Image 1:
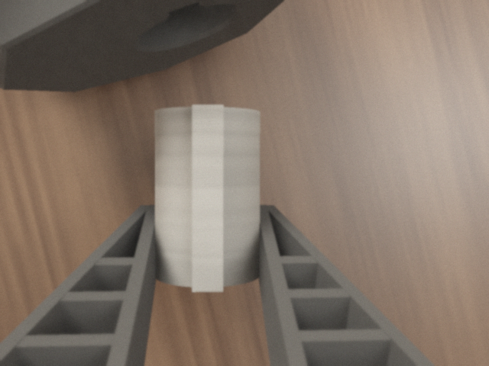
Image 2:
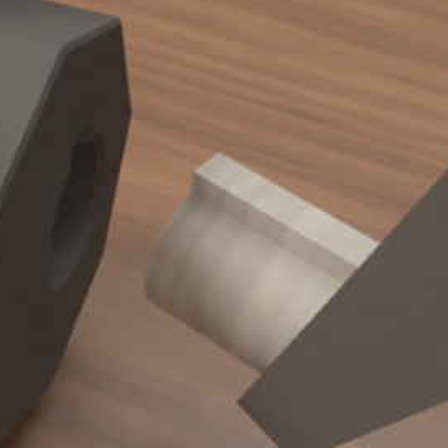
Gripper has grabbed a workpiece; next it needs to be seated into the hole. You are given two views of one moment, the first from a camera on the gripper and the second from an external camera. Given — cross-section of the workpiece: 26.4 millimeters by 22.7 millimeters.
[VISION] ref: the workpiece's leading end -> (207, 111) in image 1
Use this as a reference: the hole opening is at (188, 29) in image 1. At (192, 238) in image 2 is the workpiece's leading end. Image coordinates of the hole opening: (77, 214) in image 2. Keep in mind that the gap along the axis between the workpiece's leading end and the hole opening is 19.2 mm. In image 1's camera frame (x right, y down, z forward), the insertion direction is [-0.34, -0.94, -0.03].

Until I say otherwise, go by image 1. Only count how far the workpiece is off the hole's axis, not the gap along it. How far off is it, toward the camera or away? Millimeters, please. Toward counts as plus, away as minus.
+3.8 mm
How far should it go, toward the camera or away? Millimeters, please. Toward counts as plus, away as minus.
-3.8 mm
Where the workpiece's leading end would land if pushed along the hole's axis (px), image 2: (72, 205)
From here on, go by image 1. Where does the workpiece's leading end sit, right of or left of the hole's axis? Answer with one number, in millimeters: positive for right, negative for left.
-2.1
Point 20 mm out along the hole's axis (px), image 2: (199, 248)
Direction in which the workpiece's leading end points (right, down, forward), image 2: [-0.73, -0.52, 0.44]
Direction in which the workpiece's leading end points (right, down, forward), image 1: [0.00, -1.00, -0.04]
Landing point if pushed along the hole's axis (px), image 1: (177, 28)
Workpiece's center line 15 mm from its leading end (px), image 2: (274, 288)
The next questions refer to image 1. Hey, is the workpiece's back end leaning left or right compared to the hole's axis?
Left
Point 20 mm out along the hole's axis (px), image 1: (218, 114)
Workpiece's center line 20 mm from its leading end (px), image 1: (207, 203)
